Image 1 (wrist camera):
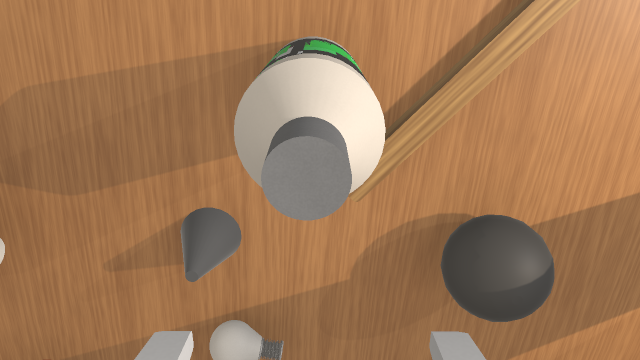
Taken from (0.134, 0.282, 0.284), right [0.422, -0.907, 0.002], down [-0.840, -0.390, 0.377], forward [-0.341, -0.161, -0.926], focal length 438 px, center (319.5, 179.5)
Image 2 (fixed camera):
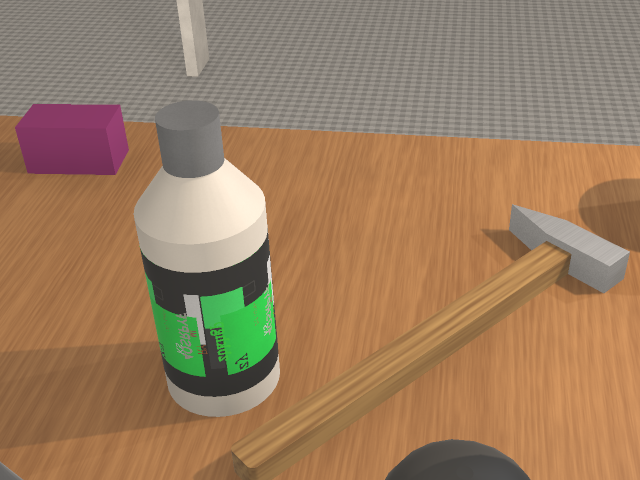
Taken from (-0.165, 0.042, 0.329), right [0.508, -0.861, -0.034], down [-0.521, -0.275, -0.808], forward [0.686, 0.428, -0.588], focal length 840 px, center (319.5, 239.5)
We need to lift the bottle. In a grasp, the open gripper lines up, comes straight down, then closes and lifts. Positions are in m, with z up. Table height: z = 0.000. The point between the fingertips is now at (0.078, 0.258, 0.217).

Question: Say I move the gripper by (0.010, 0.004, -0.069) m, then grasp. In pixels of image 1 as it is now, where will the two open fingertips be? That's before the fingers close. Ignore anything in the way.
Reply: (246, 161) and (385, 162)

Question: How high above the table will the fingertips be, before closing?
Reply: 0.147 m

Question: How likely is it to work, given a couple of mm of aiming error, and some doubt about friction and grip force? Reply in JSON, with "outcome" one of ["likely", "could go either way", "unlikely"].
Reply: {"outcome": "likely"}
